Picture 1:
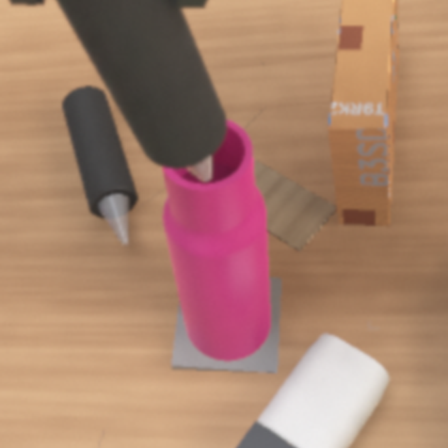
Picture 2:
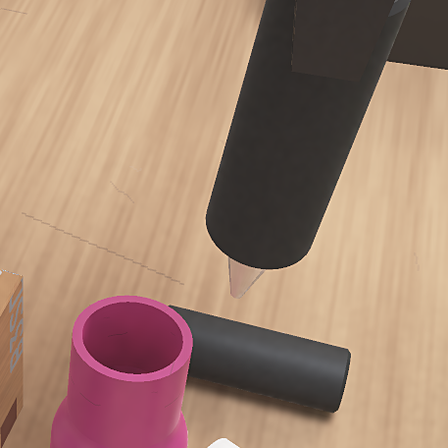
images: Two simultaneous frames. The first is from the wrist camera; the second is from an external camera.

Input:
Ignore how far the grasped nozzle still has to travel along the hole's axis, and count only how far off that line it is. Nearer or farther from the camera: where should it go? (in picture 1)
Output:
farther

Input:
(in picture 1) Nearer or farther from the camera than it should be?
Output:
nearer

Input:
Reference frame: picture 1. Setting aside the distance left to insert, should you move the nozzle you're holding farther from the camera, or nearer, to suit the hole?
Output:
Farther

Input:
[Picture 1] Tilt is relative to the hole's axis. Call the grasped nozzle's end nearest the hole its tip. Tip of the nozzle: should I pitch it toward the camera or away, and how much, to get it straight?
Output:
Toward, 3°

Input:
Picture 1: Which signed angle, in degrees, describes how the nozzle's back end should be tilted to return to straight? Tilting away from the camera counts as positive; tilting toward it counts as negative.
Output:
+3°

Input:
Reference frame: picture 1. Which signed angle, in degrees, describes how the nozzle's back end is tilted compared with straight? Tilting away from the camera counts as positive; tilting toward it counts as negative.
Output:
-3°

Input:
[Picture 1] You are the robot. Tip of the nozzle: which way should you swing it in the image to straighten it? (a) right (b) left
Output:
b
